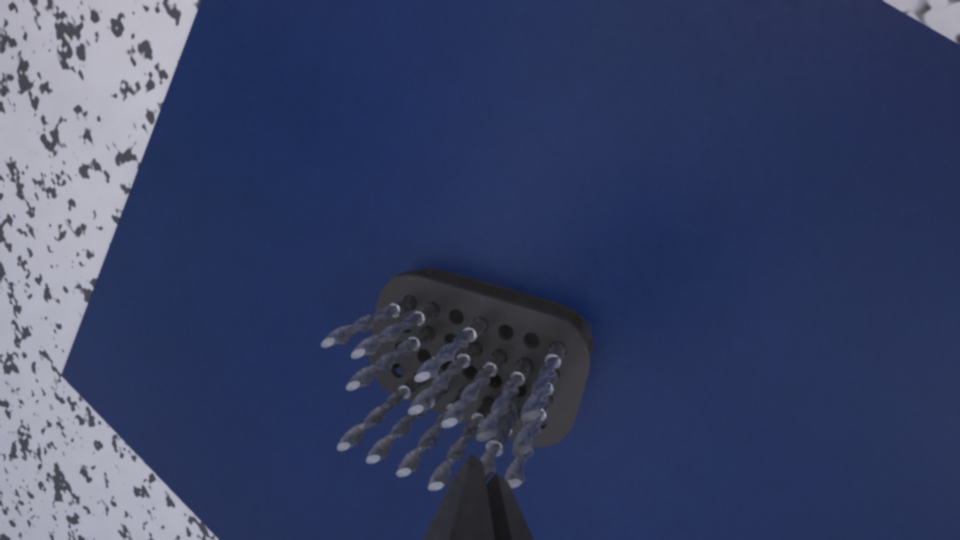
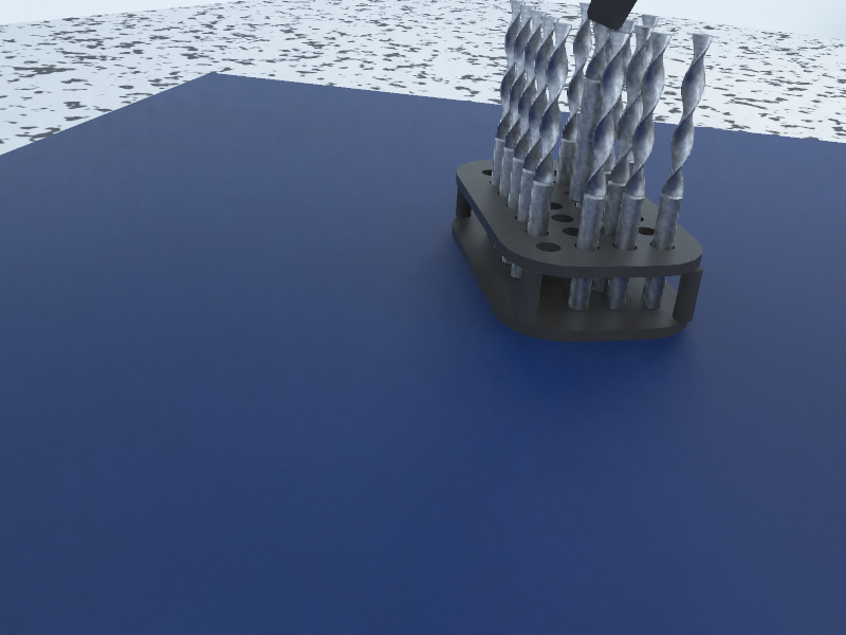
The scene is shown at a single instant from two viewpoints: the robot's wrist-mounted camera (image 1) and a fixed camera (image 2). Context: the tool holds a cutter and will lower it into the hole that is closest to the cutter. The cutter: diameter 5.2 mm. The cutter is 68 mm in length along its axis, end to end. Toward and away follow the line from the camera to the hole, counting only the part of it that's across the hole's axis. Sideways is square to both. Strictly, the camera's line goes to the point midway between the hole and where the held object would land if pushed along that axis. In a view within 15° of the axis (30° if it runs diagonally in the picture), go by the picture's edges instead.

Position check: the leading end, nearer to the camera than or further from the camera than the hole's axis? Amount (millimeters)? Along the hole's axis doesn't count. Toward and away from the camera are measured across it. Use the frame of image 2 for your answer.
0.1 mm nearer
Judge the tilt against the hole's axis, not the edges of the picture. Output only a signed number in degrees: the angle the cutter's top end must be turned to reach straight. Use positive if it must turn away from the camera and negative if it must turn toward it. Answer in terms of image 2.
3.1
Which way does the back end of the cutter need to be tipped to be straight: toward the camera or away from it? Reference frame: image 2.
The back end needs to be tipped away from the camera.
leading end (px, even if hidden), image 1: [514, 399]
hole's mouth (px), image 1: [519, 389]
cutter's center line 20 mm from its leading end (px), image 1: [501, 429]
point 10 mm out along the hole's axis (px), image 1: [512, 400]
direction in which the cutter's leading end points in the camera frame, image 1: [0.26, -0.19, 0.95]
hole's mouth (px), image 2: [574, 231]
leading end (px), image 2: [578, 199]
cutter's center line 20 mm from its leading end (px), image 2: [589, 122]
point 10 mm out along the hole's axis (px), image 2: [579, 194]
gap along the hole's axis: 8.8 mm
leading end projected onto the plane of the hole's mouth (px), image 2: [574, 232]
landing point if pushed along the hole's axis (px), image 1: [519, 389]
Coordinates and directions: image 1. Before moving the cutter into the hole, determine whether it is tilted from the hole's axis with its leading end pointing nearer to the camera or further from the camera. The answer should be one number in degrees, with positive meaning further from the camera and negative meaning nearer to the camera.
-0.7
